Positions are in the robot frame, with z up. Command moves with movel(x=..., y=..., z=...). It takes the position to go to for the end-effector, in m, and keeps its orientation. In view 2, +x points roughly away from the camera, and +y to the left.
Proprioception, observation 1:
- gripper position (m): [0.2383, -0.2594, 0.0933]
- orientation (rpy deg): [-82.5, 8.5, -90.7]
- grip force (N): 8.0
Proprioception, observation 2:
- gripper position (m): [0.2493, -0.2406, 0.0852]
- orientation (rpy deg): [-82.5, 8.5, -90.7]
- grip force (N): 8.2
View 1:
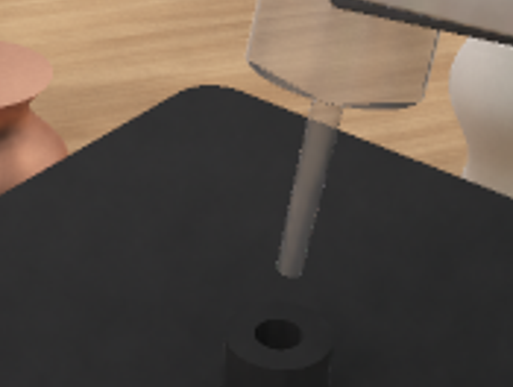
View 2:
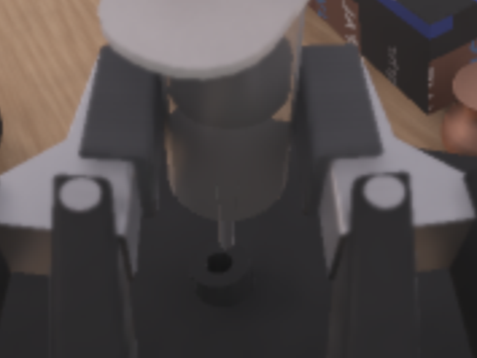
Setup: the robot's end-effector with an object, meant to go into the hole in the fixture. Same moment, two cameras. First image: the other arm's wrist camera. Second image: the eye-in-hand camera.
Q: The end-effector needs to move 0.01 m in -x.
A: movel(x=0.2393, y=-0.2406, z=0.0852)
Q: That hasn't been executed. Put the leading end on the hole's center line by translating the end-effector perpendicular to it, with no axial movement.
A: movel(x=0.2498, y=-0.2381, z=0.0852)
